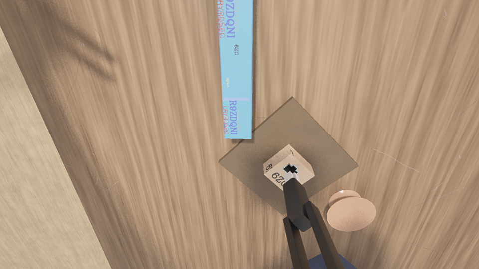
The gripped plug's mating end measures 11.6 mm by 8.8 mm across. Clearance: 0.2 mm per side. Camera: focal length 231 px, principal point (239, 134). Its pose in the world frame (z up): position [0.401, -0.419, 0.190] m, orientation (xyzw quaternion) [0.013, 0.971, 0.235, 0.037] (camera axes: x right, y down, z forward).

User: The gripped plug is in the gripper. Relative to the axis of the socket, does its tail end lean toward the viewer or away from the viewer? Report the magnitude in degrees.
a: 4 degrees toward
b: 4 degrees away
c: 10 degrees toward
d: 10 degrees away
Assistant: c
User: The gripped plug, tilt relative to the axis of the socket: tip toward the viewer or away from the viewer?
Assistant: away
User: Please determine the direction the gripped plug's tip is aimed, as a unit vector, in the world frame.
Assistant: [-0.02, 0.17, -0.99]
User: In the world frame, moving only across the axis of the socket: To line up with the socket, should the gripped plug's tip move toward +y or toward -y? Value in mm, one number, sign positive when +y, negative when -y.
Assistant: 0.9
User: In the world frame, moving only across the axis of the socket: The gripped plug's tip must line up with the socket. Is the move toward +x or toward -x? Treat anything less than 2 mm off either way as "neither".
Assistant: neither
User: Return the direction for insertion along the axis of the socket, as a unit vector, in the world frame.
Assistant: [0.00, 0.00, -1.00]
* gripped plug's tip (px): (291, 178)
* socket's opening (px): (290, 170)
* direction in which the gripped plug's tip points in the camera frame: [0.09, -0.30, 0.95]
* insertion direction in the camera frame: [0.07, -0.46, 0.89]
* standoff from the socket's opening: 11.4 mm
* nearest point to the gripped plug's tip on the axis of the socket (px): (292, 178)
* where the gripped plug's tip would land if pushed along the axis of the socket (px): (289, 169)
